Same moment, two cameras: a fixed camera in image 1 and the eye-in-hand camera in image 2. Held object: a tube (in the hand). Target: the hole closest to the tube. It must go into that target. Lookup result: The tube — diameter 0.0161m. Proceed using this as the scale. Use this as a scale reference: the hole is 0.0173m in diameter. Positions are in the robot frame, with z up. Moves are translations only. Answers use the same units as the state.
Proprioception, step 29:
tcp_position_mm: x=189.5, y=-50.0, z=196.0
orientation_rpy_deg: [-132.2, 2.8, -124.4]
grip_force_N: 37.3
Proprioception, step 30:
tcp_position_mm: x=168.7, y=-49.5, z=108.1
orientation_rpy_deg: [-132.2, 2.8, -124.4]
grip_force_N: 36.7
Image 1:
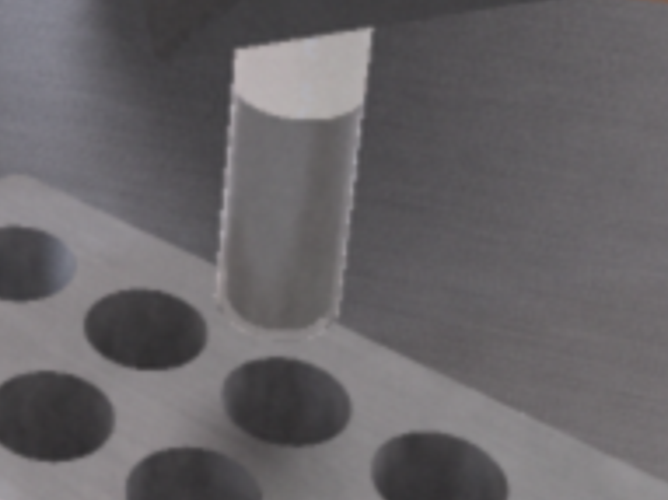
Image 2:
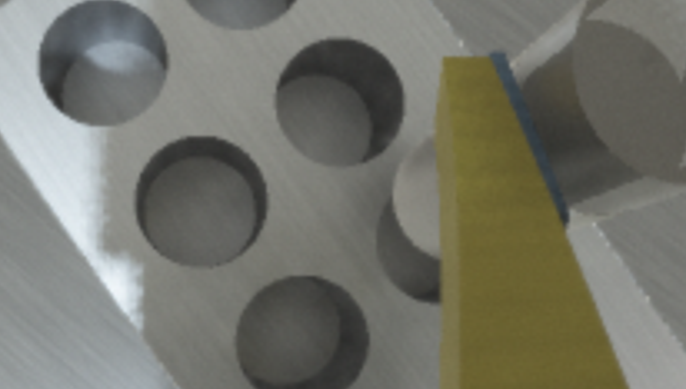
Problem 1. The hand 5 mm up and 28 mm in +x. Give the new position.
x=196.7, y=-49.5, z=113.1
